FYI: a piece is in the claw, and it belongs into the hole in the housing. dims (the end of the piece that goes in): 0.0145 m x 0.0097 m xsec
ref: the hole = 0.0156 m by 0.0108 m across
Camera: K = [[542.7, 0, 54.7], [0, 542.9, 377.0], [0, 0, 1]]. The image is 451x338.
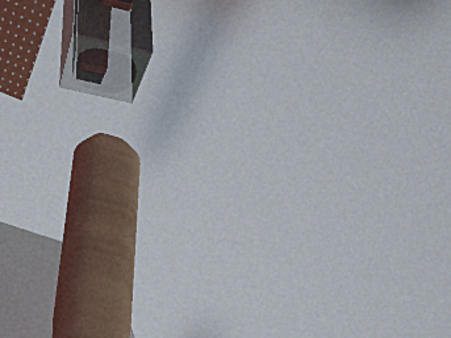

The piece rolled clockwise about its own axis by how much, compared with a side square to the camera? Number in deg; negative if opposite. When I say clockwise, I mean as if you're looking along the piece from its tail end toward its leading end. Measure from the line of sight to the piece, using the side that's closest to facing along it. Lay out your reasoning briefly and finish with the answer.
Across its leading end, its midline runs from [88, 140] to [126, 151]
Square to the camera, that would run from [87, 144] to [128, 147]
So it's rolled about 16° clockwise
=> 16
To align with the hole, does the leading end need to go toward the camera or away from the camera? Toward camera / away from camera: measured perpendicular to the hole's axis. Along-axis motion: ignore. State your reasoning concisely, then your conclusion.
Leading end at [108, 145], hole at [104, 71]
Gap along the axis ≈ 26.9 mm
Pushed straight in, it lands at [108, 60]
Its miss has a component of 11.2 px toward the camera
Scale that way ≈ 3.87 px/mm
Offset = 11.2 / 3.87 = 2.9 mm
=> Away
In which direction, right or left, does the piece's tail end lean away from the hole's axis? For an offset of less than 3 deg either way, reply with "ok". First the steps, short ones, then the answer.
Leading end at [108, 145]
30 mm back along its center line: [97, 259]
If it were straight, that would be at [107, 261]
The difference has a component of 10.1 px left
At about 5.17 px/mm, that's 10.1 / 5.17 = 2.0 mm
Its tail end leans asin(2.0 / 30) = 4° that way, so its leading end points right
=> Left
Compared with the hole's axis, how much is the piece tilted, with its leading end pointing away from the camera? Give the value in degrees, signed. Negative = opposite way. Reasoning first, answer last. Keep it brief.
Leading end at [108, 145]
30 mm back along its center line: [97, 259]
If it were straight, that would be at [107, 261]
The difference has a component of 1.5 px toward the camera
At about 3.06 px/mm, that's 1.5 / 3.06 = 0.5 mm
Its tail end leans asin(0.5 / 30) = 1° that way, so its leading end points away from the camera
=> 1
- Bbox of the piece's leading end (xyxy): [88, 133, 127, 157]
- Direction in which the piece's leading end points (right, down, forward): [0.11, -0.91, 0.40]
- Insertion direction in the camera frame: [0.04, -0.92, 0.39]
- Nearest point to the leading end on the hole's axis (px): [103, 156]
